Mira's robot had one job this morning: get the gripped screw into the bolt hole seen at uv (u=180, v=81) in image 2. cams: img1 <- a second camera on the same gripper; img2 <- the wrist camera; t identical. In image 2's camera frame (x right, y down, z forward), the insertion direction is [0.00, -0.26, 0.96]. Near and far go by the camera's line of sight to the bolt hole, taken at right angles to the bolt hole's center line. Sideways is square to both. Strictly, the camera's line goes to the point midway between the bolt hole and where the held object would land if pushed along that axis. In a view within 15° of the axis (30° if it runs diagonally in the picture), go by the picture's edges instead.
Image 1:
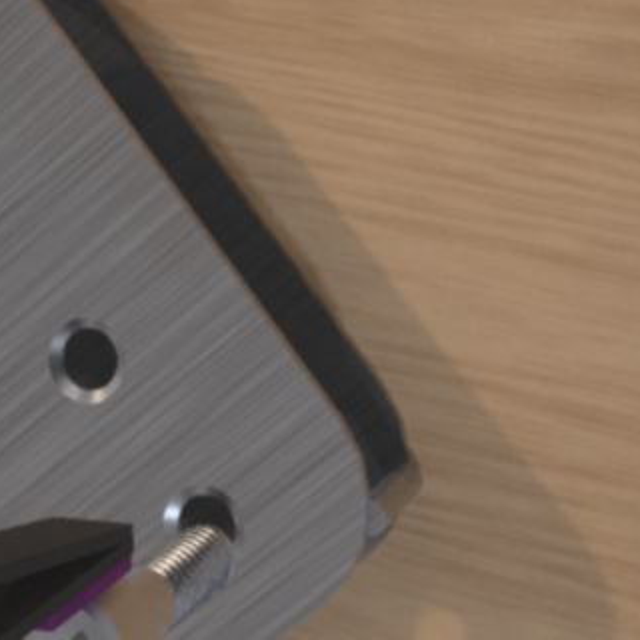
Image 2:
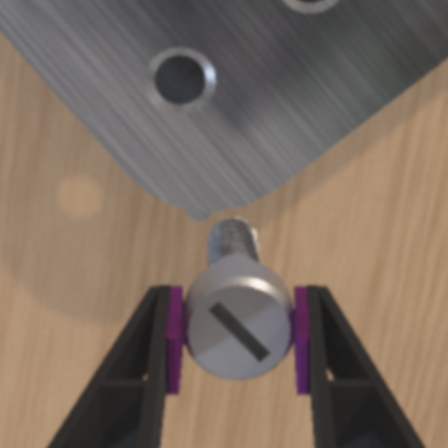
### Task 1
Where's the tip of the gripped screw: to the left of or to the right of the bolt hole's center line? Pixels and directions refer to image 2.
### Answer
right
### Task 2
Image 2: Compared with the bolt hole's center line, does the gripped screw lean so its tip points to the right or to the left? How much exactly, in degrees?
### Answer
left, 2°
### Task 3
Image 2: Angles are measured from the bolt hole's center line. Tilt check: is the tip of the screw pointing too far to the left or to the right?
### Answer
left
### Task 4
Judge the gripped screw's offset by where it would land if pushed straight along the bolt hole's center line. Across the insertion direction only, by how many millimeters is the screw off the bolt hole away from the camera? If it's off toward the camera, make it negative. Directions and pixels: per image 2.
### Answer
+15 mm
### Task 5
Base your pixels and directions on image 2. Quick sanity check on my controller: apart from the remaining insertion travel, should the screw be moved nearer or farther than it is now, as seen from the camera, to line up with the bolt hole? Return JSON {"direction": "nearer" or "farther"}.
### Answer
{"direction": "nearer"}
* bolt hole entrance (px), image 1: [203, 528]
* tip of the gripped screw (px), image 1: [206, 557]
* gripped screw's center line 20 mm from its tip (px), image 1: [116, 622]
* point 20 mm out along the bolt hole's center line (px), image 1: [131, 584]
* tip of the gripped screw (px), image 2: [232, 239]
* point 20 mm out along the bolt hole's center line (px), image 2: [174, 116]
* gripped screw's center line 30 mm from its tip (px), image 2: [238, 325]
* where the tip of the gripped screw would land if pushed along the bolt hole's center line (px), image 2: [234, 169]
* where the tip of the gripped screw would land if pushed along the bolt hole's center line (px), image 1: [311, 471]
